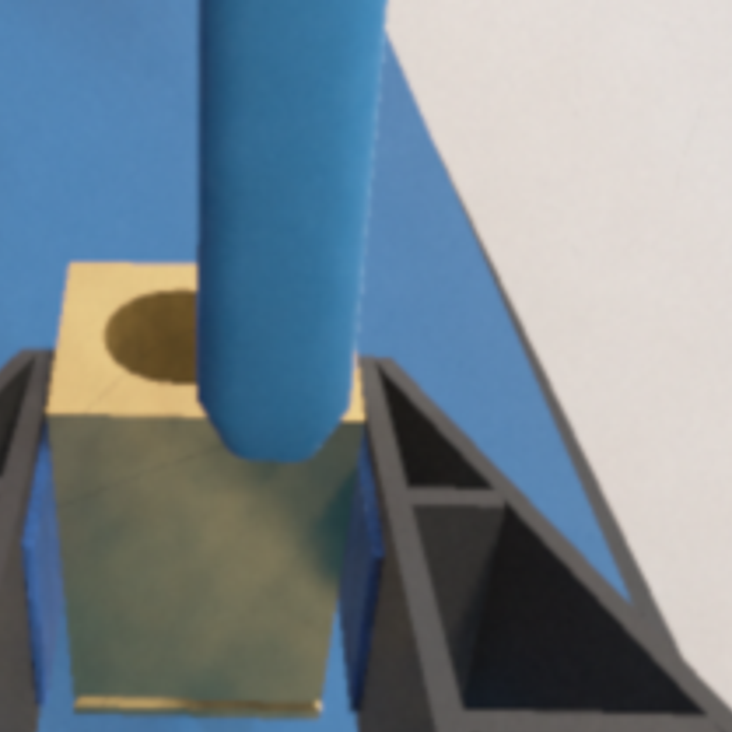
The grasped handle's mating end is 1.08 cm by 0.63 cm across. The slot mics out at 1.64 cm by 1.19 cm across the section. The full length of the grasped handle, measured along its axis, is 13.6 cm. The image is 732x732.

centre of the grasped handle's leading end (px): (271, 445)
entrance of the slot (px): (207, 335)
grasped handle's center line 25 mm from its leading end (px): (288, 100)
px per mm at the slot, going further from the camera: 8.0
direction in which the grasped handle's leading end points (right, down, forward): [0.00, 0.82, 0.57]
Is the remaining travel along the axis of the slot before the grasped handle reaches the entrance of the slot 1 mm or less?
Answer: yes
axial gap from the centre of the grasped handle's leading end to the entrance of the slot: 0.0005 m
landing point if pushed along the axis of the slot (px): (270, 450)
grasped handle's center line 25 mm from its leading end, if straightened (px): (296, 131)
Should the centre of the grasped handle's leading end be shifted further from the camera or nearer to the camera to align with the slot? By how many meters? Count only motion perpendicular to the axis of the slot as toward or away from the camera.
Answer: further, 0.0127 m
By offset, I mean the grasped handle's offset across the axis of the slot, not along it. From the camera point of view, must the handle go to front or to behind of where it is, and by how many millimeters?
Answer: To behind, 12.7 mm
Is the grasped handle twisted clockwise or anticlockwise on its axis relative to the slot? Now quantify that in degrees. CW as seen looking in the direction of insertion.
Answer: clockwise, 3.3°
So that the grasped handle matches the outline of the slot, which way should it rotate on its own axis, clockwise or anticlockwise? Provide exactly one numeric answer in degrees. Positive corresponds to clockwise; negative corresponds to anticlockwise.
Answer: -3.3
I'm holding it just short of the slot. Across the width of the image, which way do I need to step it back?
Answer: To the left.
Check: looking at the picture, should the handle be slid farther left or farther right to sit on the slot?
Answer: Farther left
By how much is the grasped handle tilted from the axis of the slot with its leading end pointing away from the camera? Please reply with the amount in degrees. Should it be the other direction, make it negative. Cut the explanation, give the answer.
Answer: -9.7
